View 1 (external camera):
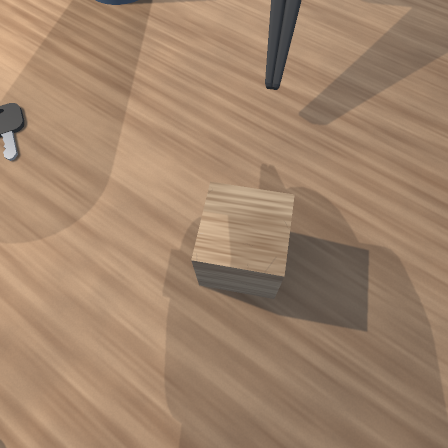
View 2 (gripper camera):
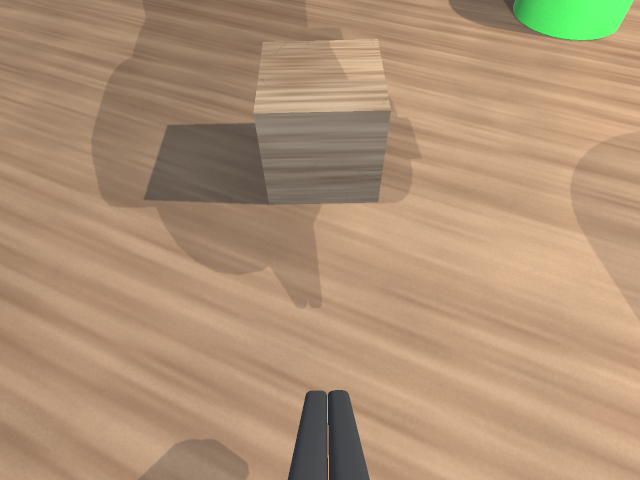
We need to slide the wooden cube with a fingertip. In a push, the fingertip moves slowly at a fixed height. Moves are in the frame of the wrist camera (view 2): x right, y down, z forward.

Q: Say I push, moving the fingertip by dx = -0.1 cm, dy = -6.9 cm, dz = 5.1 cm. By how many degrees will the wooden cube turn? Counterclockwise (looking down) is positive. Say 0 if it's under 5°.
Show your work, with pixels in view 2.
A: The push goes from [327, 412] to [322, 137].
In view 2, it goes mostly up.
The center of mass is at [322, 124]. Projected to the push's height, it's at [321, 112].
The push's line passes through the center of mass.
Pushing up, through the center of mass, slides it with almost no turn.
Answer: 0
